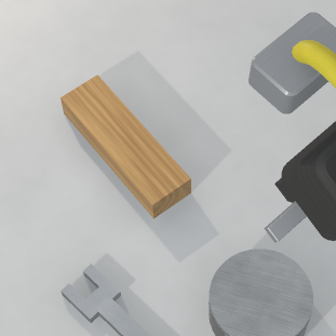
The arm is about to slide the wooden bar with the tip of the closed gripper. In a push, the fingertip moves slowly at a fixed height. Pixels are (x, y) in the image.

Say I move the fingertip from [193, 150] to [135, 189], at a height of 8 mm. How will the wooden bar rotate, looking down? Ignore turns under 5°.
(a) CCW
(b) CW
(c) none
b
